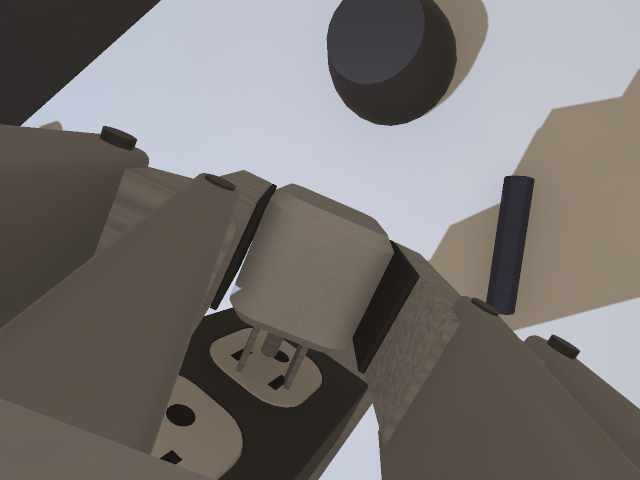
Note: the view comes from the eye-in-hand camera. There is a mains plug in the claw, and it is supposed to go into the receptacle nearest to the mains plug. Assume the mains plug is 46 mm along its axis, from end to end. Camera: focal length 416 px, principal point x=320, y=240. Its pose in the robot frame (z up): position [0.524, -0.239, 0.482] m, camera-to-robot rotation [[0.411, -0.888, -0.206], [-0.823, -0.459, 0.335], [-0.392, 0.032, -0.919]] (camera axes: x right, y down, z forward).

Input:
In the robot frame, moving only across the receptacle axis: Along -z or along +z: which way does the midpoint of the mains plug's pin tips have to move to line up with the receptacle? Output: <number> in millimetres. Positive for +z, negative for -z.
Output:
-2.5
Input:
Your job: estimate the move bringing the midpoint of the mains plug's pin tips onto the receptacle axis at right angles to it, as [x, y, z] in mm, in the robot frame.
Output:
[0.0, 0.1, -2.5]
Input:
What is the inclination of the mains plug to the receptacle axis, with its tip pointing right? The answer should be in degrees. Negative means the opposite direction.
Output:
2
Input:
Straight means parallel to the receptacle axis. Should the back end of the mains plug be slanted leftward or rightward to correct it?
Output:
It should be slanted rightward.
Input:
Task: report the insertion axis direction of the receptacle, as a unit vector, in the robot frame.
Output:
[-1.00, 0.03, 0.00]
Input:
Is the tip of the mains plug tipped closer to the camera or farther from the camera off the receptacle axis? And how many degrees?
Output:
0 deg
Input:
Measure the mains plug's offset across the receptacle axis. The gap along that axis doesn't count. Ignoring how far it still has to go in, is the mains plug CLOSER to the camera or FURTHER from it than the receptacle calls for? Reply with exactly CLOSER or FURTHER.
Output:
CLOSER
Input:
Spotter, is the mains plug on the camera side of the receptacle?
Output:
Yes
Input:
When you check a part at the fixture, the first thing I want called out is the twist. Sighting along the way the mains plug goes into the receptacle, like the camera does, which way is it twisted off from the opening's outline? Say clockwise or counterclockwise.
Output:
counterclockwise
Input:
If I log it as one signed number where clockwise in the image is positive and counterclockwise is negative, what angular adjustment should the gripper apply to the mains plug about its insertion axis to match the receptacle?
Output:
27°
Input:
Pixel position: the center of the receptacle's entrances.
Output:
x=269, y=362
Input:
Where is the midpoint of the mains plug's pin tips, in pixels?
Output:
x=265, y=363
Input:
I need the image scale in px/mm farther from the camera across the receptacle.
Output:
1.9
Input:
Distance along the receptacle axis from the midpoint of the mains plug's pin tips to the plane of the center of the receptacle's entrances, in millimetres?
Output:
0.4 mm
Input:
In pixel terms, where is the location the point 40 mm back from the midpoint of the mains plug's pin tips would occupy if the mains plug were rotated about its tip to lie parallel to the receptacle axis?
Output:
x=331, y=233
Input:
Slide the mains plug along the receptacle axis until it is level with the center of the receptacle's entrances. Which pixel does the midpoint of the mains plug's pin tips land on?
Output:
x=265, y=365
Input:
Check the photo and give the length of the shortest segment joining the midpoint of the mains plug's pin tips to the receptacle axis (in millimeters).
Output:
2.5 mm
